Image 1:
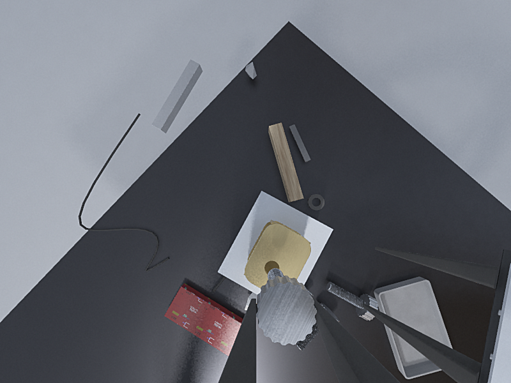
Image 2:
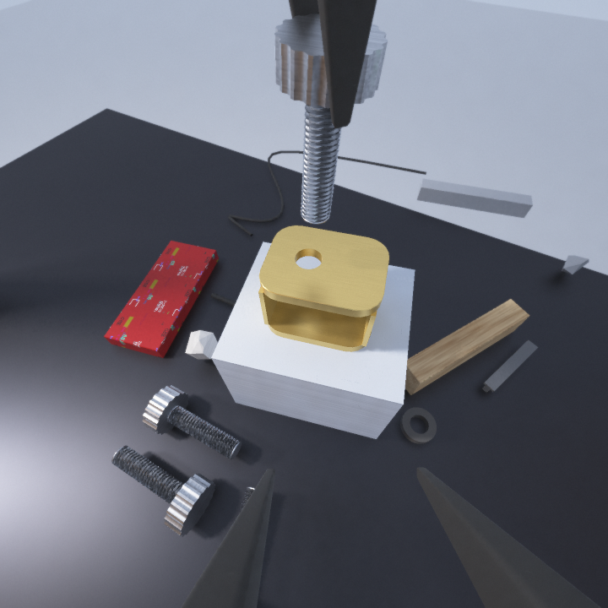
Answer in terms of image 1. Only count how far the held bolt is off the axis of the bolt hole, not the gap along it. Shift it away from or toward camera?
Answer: Away

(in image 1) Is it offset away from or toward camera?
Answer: Toward

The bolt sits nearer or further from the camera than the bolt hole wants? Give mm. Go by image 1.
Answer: Nearer, 2.6 mm.

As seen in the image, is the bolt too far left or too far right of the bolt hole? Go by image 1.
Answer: Too far right

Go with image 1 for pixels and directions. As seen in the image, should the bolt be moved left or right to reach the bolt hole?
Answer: Left

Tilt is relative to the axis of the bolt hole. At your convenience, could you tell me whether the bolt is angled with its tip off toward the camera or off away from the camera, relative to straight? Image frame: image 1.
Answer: Away

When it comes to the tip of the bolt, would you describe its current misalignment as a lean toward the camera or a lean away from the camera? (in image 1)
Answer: Away

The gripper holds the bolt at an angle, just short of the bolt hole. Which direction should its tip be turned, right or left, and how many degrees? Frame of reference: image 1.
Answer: Right, 2 degrees

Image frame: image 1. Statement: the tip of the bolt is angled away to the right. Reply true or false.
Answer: false

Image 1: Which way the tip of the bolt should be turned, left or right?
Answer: It should be turned to the right.
